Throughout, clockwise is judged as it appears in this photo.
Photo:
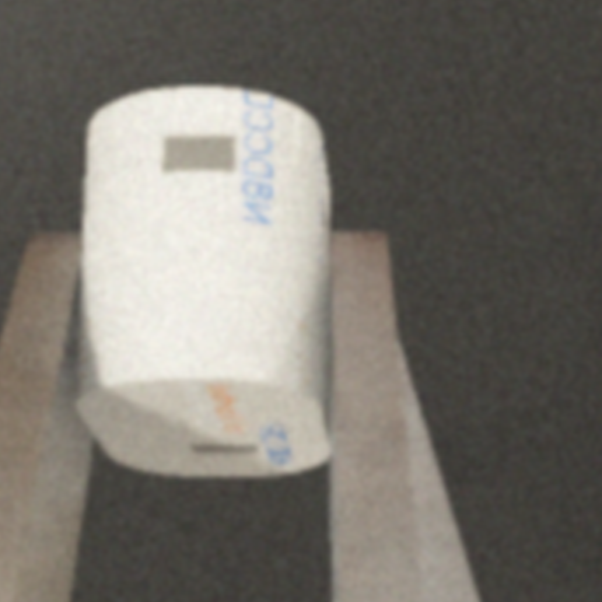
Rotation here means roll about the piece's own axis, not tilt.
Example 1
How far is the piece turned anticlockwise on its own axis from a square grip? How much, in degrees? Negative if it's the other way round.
4
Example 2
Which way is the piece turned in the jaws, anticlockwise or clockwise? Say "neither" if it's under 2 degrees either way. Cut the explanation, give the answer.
Anticlockwise
